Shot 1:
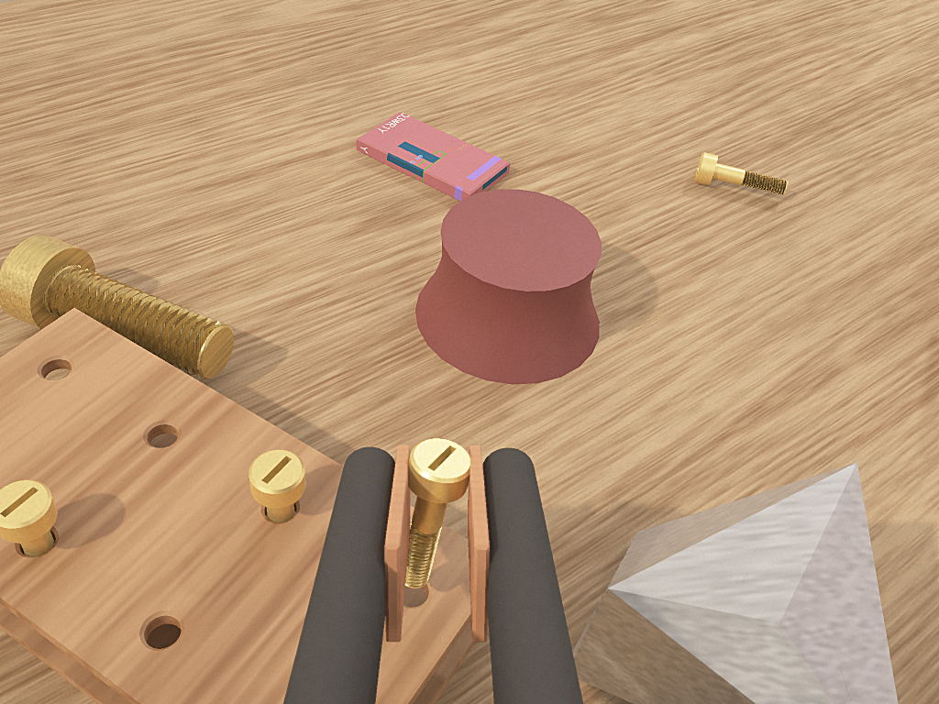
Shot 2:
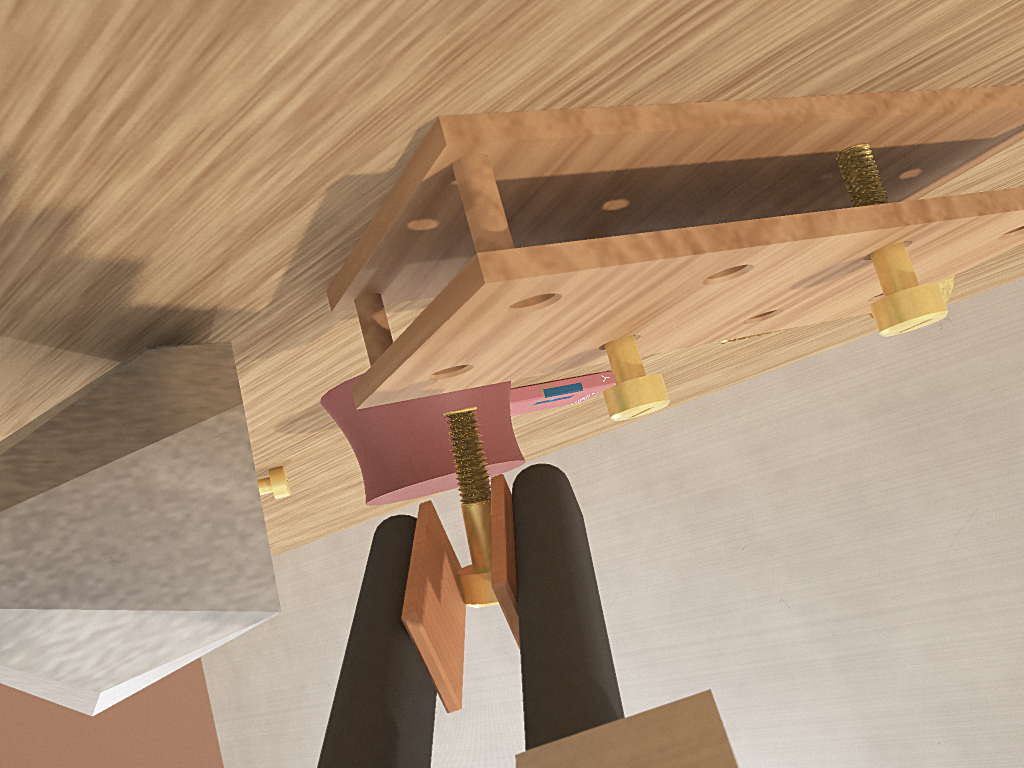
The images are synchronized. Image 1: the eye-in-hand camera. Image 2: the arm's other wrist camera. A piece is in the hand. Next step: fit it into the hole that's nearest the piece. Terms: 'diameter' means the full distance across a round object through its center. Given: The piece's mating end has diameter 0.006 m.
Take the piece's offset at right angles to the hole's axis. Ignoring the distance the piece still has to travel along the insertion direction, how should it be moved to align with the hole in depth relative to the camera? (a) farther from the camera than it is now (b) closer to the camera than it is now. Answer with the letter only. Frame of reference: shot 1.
a

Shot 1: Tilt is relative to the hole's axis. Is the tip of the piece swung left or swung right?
It's swung left.

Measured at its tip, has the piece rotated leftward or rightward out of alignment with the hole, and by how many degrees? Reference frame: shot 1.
Leftward, 5.3°

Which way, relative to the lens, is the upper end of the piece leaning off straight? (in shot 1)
Away from the lens

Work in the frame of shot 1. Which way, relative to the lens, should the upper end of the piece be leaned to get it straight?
Toward the lens
